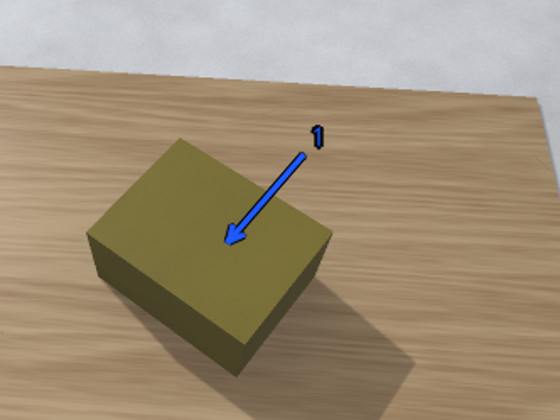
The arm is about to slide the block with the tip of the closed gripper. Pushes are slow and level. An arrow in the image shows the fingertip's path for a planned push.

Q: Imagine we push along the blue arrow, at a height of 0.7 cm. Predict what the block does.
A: It slides along with almost no turn.
